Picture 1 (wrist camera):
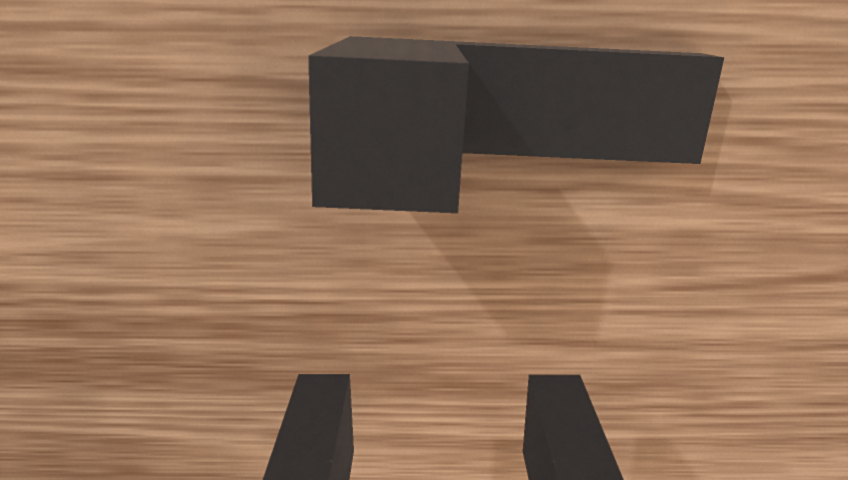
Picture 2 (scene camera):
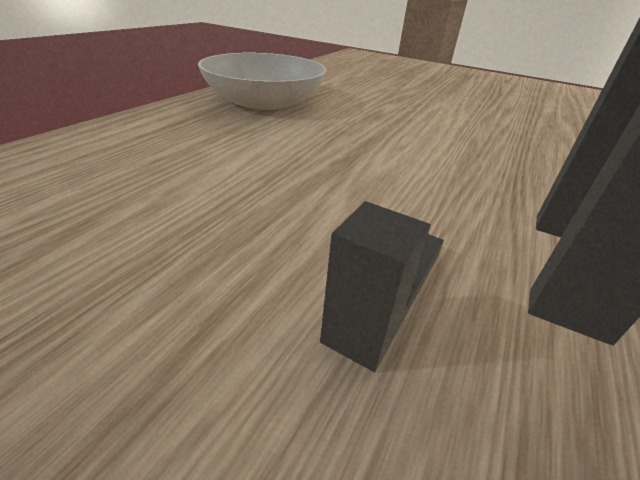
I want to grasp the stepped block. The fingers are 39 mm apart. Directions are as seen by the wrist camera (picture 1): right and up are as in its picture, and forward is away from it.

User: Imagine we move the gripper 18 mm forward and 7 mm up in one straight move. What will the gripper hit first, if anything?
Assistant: Nothing

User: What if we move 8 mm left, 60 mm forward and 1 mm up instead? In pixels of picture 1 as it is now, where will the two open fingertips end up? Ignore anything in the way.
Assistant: (349, 356) and (468, 356)

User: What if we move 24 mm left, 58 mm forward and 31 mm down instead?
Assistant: (301, 453) and (421, 454)

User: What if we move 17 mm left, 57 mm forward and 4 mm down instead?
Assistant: (320, 371) and (441, 371)

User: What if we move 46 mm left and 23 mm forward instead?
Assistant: (188, 385) and (335, 385)

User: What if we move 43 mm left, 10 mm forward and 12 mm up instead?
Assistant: (179, 348) and (339, 348)

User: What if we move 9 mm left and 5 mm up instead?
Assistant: (314, 389) and (486, 390)

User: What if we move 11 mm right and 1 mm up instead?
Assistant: (402, 407) and (574, 407)

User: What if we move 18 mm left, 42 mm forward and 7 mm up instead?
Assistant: (307, 345) and (438, 346)
